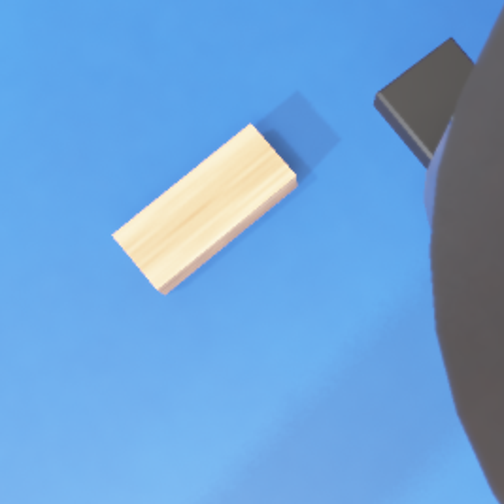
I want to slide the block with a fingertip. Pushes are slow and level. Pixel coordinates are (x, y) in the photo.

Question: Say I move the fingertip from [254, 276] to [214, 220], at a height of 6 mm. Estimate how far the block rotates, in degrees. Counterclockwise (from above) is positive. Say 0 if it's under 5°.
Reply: 0
